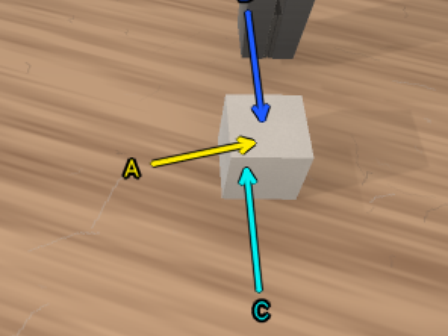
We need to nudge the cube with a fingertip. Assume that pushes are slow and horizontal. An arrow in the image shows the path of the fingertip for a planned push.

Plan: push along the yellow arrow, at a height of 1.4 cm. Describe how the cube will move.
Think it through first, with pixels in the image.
The push goes from [153, 163] to [252, 143].
In the image, it goes mostly right.
The center of mass is at [261, 147]. Projected to the push's height, it's at [262, 143].
The push's line passes through the center of mass.
Pushing right, through the center of mass, slides it with almost no turn.
Answer: It slides along with almost no turn.
